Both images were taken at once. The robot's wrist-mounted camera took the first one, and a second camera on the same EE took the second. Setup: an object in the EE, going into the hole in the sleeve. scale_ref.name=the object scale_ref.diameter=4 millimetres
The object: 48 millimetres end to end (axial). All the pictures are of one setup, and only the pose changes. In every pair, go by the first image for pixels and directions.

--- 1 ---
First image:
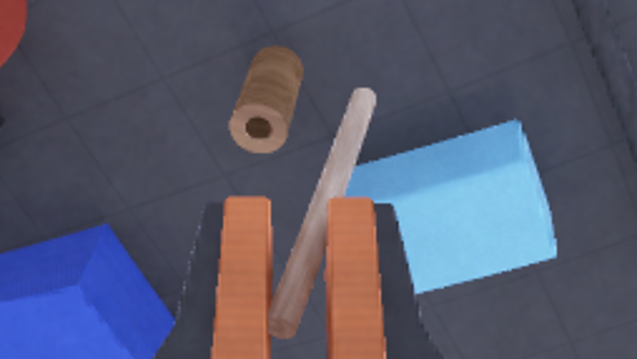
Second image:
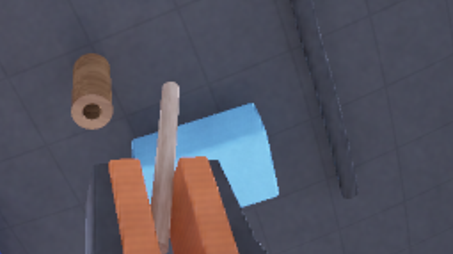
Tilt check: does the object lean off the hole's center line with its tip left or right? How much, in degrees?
Right, 7°
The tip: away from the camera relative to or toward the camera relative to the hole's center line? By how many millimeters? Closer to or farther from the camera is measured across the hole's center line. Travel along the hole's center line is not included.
Toward, 11.9 mm
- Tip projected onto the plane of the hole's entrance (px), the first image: [365, 90]
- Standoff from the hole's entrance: 2.3 mm

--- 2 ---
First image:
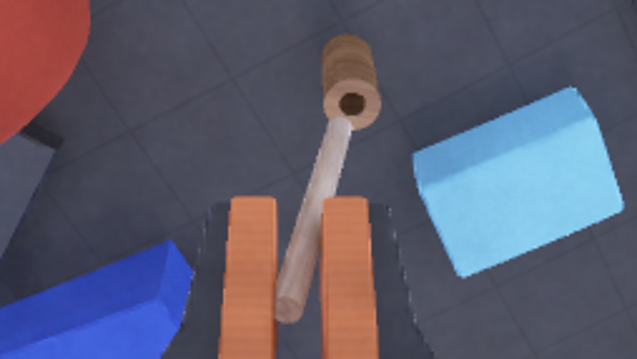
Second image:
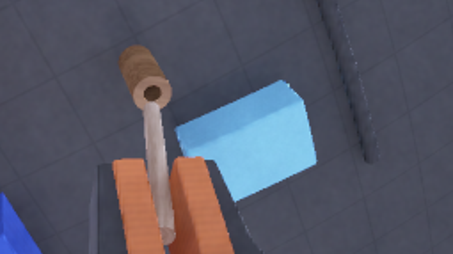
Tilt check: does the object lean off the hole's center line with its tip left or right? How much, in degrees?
Right, 10°
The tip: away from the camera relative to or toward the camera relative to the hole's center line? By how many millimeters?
Toward, 0.8 mm
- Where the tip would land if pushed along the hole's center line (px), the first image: [337, 102]
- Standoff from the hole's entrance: 9.8 mm

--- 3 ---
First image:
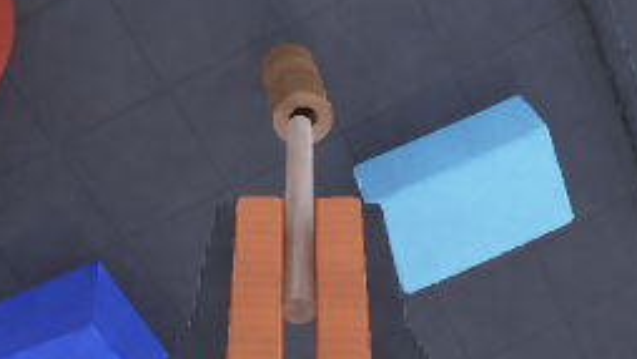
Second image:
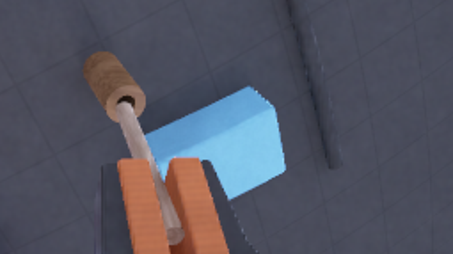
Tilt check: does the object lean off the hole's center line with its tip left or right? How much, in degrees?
Right, 7°
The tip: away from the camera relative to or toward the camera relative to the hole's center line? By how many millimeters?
Away, 1.0 mm
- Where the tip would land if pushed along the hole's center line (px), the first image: [299, 125]
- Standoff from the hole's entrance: 0.4 mm

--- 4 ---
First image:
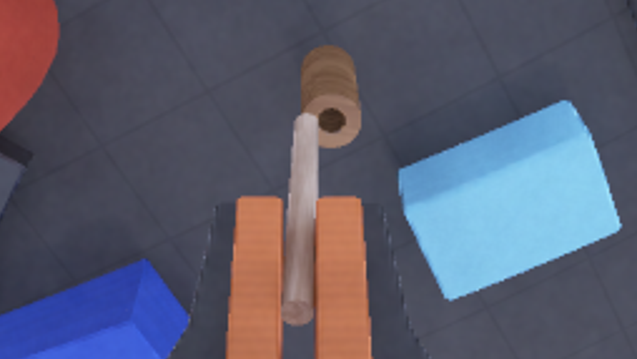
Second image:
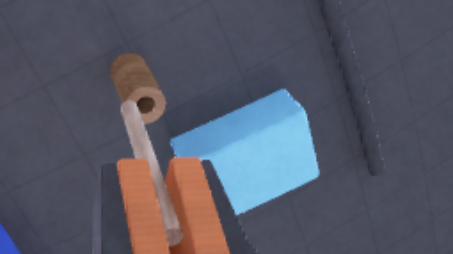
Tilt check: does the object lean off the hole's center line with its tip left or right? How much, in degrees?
Right, 2°
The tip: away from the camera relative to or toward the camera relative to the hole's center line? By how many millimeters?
Away, 0.3 mm
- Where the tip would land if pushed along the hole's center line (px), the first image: [306, 123]
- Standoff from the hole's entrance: 0.2 mm

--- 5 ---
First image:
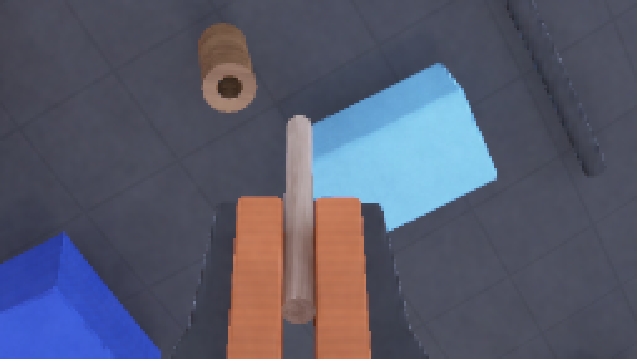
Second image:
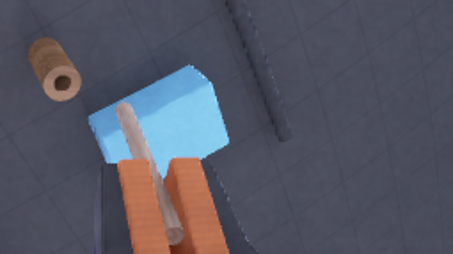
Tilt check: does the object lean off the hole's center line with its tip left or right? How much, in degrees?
Right, 8°
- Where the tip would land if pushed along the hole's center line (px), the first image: [284, 80]
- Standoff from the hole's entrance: 19.0 mm
